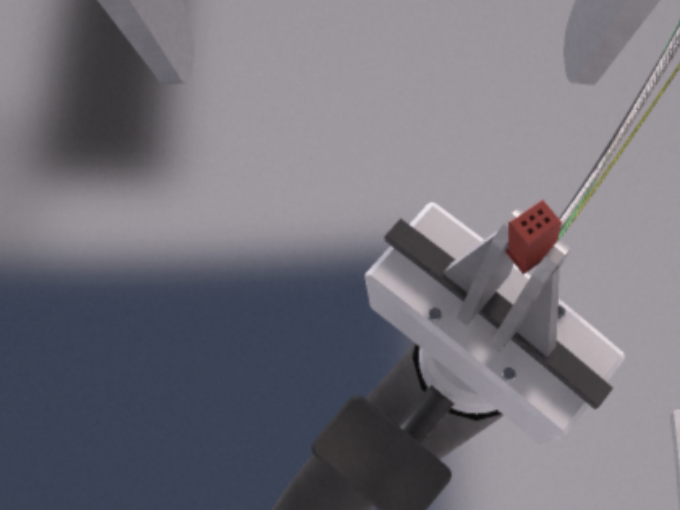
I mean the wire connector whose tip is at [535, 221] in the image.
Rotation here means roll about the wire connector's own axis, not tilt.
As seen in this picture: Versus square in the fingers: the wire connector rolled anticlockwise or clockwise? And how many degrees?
clockwise, 15.3 deg
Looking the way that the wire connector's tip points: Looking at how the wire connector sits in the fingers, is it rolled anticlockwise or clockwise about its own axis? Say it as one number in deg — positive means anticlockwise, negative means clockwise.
+15.3
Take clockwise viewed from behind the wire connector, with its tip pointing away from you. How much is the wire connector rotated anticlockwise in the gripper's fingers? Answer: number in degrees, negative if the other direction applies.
+15.3
